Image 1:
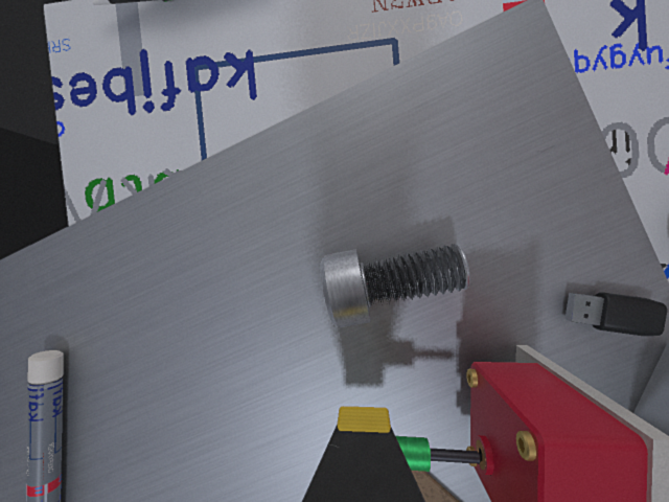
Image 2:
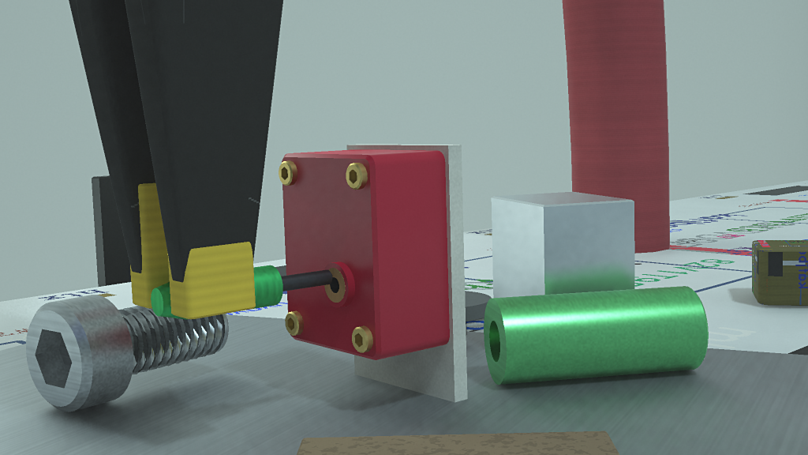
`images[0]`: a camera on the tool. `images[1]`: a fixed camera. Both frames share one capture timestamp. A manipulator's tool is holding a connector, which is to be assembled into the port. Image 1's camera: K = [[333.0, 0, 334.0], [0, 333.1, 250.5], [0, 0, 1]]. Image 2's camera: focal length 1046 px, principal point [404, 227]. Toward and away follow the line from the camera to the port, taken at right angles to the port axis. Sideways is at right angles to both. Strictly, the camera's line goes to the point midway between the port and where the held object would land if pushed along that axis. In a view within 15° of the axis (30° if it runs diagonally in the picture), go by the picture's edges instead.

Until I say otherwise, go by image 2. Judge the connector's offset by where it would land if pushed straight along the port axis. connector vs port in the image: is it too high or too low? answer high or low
high
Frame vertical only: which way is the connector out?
Toward the top
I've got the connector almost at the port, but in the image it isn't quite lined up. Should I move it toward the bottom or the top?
bottom
